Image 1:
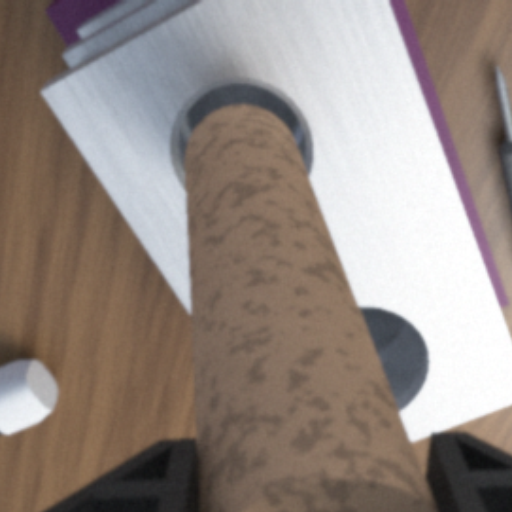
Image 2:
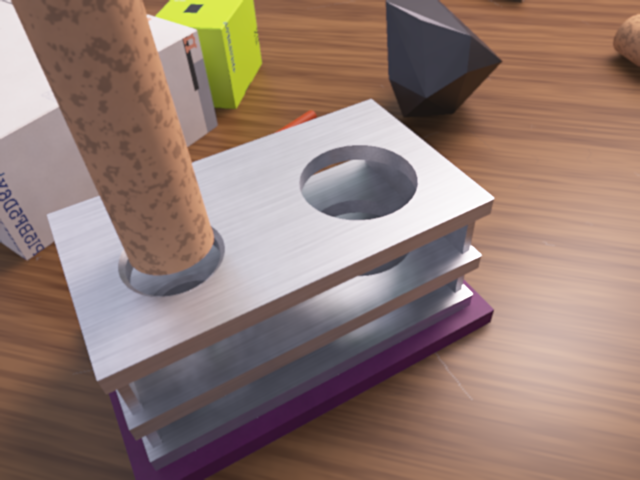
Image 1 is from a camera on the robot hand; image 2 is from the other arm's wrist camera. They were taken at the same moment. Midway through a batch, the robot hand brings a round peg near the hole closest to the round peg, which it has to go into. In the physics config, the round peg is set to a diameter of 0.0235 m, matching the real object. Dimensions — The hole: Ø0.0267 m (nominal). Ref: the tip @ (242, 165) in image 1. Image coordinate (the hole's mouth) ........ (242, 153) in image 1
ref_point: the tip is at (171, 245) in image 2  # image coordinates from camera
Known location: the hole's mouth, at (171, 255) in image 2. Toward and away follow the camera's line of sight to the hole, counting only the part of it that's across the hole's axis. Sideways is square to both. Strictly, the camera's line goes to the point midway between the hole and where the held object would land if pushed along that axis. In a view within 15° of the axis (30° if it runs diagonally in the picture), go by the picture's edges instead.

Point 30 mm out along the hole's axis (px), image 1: (242, 217)
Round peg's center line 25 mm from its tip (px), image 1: (252, 212)
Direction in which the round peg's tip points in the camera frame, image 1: [-0.15, -0.62, 0.77]
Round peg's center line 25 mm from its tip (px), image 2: (142, 169)
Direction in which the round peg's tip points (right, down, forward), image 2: [0.10, 0.75, 0.65]
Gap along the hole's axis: 4.1 mm
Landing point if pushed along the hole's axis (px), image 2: (174, 255)
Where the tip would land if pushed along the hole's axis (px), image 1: (242, 157)

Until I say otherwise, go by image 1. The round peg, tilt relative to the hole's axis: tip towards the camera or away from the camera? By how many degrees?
3 degrees away

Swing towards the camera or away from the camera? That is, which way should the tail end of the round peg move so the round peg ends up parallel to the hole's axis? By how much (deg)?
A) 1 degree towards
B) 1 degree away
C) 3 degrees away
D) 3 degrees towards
C

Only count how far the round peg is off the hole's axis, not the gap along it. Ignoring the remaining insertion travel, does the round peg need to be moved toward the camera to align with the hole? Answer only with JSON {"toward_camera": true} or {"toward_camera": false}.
{"toward_camera": true}

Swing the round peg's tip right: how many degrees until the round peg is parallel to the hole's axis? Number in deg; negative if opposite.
4

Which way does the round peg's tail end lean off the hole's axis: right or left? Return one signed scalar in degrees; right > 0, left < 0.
4
